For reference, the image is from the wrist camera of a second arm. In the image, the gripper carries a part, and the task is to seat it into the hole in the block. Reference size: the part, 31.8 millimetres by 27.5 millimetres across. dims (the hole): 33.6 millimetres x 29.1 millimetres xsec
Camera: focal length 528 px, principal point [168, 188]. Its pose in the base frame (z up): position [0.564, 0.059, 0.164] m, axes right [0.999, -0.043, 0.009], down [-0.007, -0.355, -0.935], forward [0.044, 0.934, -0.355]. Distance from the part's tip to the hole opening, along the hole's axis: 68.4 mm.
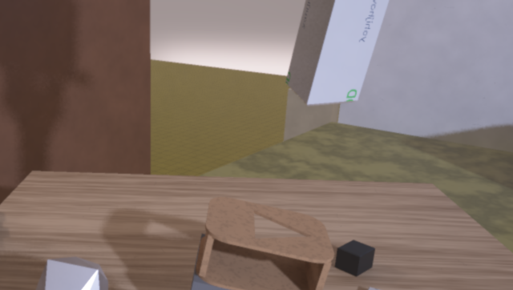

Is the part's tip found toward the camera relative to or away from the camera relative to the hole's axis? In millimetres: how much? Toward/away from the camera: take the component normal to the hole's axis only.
toward, 14 mm
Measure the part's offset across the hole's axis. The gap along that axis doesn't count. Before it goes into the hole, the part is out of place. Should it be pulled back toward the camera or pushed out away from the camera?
Pushed out
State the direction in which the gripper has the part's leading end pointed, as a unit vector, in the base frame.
[-0.13, 0.10, -0.99]
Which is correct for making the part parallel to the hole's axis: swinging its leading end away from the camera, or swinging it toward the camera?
toward
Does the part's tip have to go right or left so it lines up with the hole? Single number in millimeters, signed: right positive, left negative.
-2
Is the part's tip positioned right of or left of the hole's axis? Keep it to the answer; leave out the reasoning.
right
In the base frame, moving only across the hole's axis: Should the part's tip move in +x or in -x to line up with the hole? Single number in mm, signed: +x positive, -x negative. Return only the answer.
+3
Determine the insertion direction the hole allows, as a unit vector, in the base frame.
[-0.16, 0.03, -0.99]
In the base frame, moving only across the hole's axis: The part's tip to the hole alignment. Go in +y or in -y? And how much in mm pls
+y, 14 mm
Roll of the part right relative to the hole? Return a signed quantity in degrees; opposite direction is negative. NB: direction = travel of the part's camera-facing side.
+12
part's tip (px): [315, 98]
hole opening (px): [273, 227]
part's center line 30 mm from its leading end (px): [335, 25]
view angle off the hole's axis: 67°
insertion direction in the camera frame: [-0.18, 0.91, 0.37]
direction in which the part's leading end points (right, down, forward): [-0.14, 0.89, 0.44]
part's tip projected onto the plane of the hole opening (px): [275, 240]
